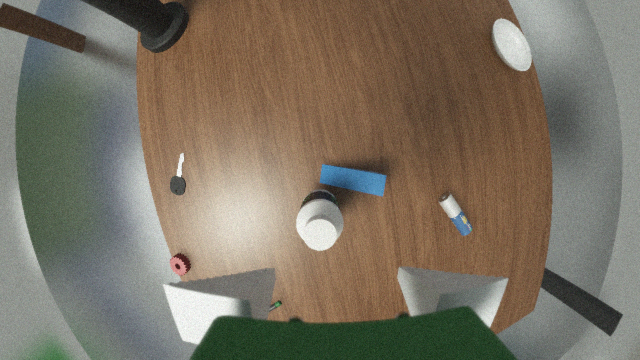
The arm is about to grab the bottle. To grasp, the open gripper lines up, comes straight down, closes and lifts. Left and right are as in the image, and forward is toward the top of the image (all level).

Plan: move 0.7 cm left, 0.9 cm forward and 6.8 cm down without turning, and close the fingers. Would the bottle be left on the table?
Yes

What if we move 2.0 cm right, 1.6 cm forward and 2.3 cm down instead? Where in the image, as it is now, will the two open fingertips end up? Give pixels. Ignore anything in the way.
(313, 231) and (418, 229)

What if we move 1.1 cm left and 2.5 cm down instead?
(264, 253) and (369, 255)
